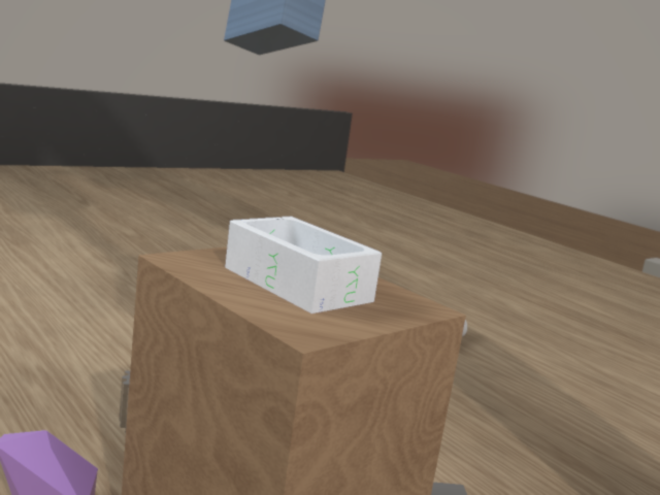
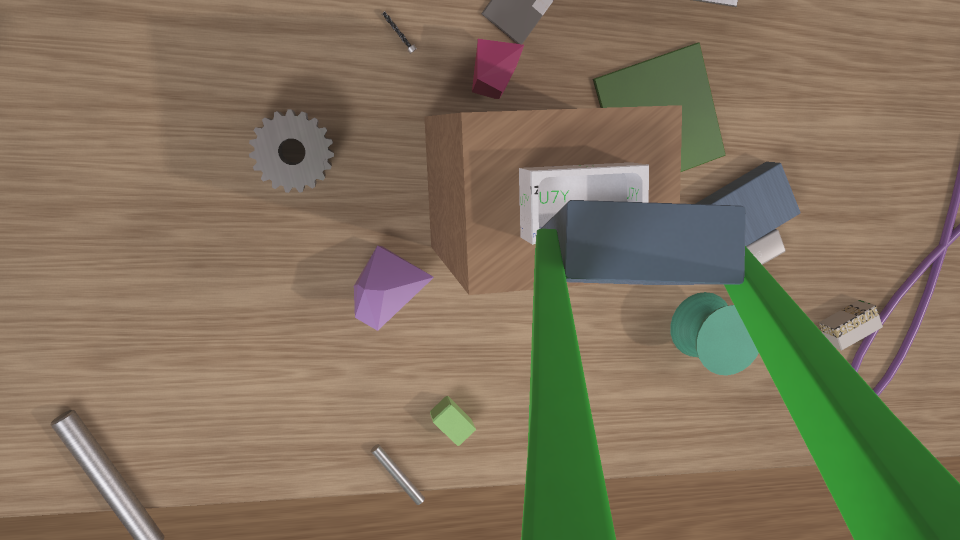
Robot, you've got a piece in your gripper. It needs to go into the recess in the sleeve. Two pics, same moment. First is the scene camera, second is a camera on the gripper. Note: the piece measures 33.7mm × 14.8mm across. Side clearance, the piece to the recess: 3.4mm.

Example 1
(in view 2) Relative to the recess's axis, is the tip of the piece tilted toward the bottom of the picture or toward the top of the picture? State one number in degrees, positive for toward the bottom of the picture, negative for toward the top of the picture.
8
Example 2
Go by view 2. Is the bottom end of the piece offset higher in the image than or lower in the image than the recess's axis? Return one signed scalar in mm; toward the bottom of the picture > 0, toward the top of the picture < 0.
14.9
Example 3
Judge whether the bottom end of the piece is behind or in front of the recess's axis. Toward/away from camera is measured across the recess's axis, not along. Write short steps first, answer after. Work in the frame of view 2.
View 2: tip at [597, 256], recess at [591, 204]
View 1: tip at [269, 40], recess at [303, 235]
Let g be the gap along the axis, d the offset away from view 2's camera, and s the offset downward in view 2
s ≈ 14.9 mm
In view 2 it looks 6.2 mm out along the axis: 0.37 g + 0.93 d - 0.07 s = 6.2
In view 1 it looks 60.4 mm out along the axis: 0.97 g - 0.23 d - 0.08 s = 60.4
Solving: g = 59.7 mm, d = -16.0 mm
Final answer: in front
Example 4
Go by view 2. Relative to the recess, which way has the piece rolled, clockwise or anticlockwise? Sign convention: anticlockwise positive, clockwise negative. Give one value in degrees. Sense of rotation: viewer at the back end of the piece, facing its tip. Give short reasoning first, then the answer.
Across its tip, its midline runs from [596, 283] to [598, 230]
Matched to the recess, that would run from [598, 283] to [595, 230]
So it's rolled about 5° clockwise
Final answer: -5
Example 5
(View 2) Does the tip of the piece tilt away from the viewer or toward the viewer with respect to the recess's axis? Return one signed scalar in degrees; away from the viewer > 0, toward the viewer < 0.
16
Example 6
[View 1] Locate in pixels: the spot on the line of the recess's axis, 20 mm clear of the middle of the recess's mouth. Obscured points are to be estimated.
[311, 175]
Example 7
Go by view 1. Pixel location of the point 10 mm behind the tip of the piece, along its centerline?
[274, 10]
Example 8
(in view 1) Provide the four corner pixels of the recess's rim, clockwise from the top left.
[241, 221], [290, 218], [370, 250], [319, 256]
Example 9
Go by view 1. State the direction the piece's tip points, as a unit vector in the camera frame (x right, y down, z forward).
[-0.17, 0.98, -0.05]
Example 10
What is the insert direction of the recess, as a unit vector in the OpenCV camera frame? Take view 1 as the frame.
[-0.14, 0.96, 0.25]
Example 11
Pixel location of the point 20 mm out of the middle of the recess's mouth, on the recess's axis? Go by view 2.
[611, 210]
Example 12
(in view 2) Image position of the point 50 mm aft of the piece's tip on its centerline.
[636, 246]
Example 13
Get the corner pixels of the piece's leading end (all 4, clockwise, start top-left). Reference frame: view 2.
[538, 228], [657, 232], [656, 285], [536, 281]
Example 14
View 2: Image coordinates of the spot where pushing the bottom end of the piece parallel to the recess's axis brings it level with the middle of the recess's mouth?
[538, 227]
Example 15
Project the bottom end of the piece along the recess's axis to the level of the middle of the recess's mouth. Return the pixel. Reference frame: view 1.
[249, 221]
